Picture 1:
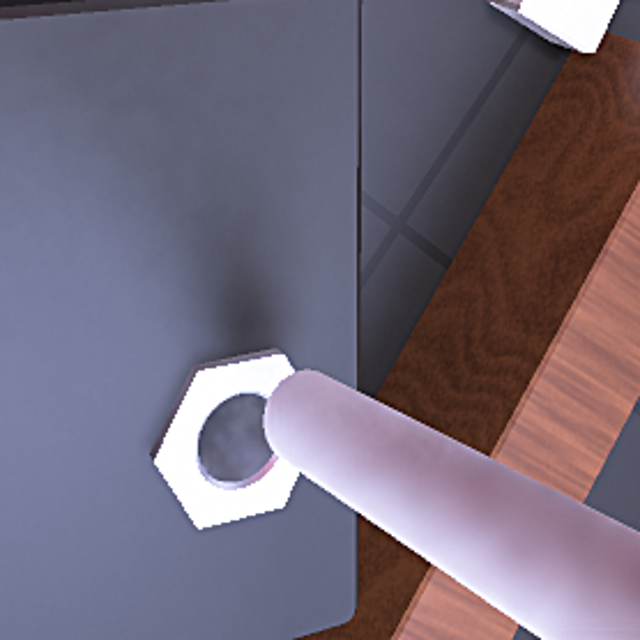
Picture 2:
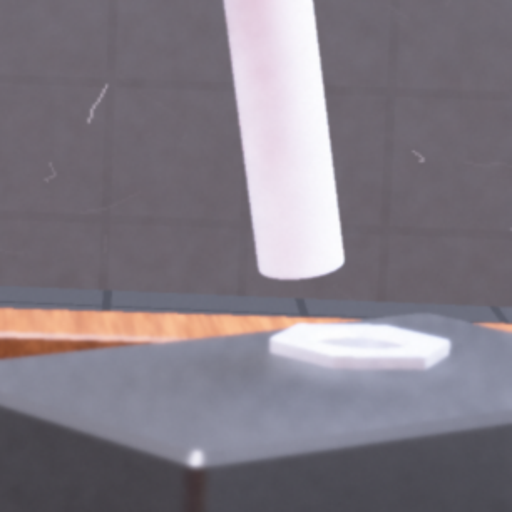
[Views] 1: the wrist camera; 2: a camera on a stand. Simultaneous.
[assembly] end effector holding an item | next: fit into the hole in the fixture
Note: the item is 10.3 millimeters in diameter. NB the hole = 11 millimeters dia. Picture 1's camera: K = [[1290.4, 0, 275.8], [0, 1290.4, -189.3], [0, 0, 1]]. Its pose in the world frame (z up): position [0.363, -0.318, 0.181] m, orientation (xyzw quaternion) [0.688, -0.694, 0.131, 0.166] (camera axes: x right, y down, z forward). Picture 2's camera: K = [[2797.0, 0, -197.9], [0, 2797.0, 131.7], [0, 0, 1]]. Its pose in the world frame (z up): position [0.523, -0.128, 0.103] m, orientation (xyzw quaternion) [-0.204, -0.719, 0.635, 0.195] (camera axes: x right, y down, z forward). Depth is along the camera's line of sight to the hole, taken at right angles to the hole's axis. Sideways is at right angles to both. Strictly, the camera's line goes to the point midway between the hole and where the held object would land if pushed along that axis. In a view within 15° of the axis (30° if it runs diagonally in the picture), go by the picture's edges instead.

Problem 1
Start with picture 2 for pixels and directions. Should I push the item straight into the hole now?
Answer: No. Tilt the item's tail end 8.9° right and 9.9° farther from the camera, pivoting on its leading end. Move the item 7.6 mm right and 1.7 mm farther from the camera. Then guide it straight in.
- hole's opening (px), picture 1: (241, 440)
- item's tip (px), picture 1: (304, 416)
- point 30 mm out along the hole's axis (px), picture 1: (355, 585)
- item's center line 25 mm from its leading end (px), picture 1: (406, 477)
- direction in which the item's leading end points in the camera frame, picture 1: [-0.39, 0.18, 0.90]
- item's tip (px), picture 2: (301, 264)
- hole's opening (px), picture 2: (359, 340)
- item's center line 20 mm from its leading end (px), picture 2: (281, 109)
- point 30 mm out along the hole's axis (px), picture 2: (370, 99)
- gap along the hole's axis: 9.4 mm
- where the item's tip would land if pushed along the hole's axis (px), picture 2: (297, 338)
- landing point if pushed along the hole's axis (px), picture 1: (271, 380)
